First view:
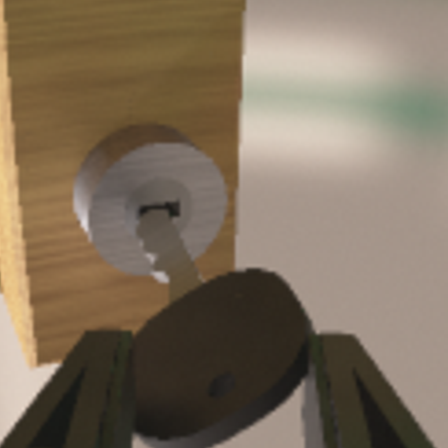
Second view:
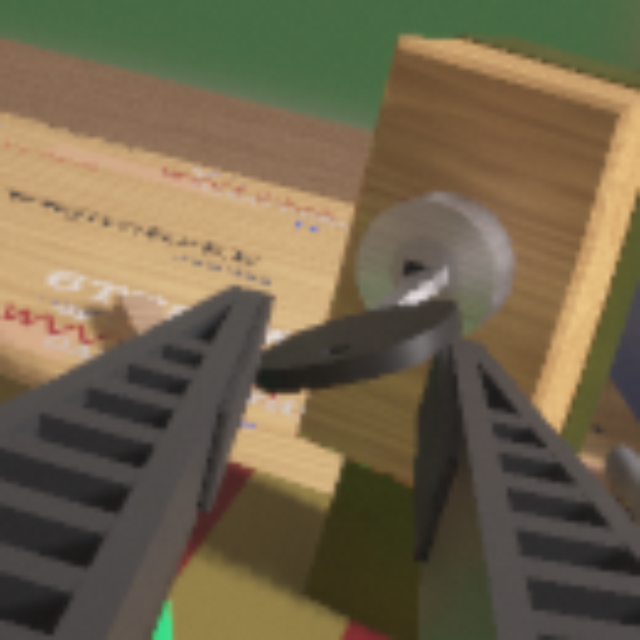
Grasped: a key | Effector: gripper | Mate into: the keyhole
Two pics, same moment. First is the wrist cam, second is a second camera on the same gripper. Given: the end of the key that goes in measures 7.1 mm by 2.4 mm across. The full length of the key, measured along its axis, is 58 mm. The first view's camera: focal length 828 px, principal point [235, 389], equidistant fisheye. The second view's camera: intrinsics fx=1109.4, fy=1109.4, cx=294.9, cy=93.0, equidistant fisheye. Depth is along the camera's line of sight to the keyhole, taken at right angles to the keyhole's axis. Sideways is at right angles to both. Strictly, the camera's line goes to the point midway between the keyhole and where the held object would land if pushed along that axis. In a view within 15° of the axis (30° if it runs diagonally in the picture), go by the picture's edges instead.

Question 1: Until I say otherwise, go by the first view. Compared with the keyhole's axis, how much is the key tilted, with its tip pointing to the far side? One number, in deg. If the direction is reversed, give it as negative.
4
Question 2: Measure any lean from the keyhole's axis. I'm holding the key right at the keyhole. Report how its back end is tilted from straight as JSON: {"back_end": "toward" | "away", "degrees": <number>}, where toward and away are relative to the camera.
{"back_end": "toward", "degrees": 4}
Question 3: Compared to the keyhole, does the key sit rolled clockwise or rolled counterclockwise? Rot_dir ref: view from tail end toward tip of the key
Counterclockwise
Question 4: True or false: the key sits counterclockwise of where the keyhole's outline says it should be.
True.
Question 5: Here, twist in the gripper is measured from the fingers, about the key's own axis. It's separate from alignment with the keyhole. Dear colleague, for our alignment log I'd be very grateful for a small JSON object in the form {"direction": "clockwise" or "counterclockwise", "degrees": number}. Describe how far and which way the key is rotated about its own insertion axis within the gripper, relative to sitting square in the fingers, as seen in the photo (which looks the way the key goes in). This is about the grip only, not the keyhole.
{"direction": "counterclockwise", "degrees": 30}
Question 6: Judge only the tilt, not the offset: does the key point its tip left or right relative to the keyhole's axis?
Right
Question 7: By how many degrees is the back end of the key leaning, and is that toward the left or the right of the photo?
6°, toward the left.
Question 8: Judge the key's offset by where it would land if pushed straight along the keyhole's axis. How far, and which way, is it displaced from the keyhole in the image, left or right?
2 mm left
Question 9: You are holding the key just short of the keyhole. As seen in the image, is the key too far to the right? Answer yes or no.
No
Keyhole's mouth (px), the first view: [159, 211]
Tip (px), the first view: [149, 217]
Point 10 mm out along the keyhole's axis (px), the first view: [177, 234]
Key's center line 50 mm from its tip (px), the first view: [222, 381]
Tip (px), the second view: [434, 273]
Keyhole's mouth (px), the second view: [424, 274]
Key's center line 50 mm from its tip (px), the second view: [344, 357]
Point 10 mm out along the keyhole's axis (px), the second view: [402, 284]
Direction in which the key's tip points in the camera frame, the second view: [0.36, -0.07, 0.93]
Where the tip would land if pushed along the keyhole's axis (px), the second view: [435, 273]
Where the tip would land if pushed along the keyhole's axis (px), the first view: [149, 217]
